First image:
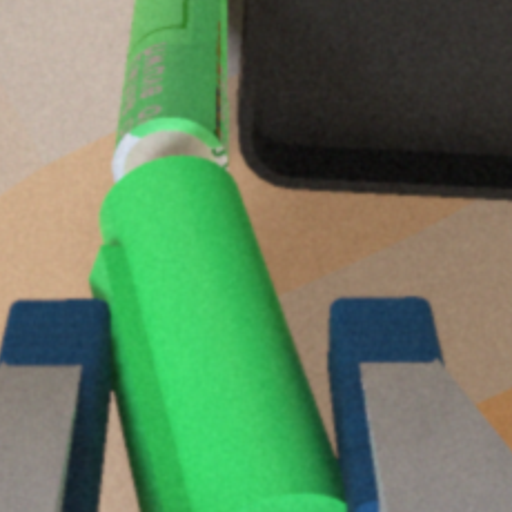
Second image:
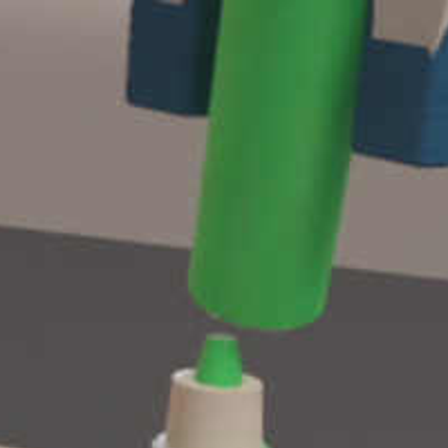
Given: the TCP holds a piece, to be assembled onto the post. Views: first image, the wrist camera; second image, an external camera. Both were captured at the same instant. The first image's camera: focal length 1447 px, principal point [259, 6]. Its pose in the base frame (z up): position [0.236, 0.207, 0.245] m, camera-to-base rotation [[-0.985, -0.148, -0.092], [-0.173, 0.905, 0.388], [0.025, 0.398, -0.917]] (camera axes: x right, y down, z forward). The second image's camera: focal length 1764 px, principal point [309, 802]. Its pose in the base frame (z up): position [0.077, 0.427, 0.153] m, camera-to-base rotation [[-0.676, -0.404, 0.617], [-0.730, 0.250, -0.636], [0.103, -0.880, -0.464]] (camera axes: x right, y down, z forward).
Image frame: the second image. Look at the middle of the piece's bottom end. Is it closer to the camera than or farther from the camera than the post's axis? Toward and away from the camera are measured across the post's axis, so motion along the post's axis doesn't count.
farther

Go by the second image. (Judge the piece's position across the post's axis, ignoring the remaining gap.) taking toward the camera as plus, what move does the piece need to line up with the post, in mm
+3 mm

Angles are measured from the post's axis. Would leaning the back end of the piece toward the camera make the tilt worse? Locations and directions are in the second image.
Yes

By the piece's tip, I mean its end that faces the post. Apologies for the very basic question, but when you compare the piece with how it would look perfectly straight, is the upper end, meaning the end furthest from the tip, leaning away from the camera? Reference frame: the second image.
No

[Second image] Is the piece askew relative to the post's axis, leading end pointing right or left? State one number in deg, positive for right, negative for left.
-3
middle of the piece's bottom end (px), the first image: [169, 209]
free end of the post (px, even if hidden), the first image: [166, 226]
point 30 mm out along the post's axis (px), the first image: [156, 398]
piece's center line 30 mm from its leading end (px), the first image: [234, 426]
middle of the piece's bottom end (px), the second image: [256, 294]
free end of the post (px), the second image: [221, 337]
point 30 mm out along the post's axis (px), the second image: [244, 50]
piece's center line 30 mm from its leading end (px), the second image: [297, 29]
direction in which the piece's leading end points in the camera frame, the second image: [-0.16, 0.70, 0.70]
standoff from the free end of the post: 0.4 cm
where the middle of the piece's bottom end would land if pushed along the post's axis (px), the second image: [252, 333]
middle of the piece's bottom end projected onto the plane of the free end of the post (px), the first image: [170, 188]

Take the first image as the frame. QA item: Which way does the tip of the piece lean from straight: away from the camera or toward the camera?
The tip leans 10° toward the camera.
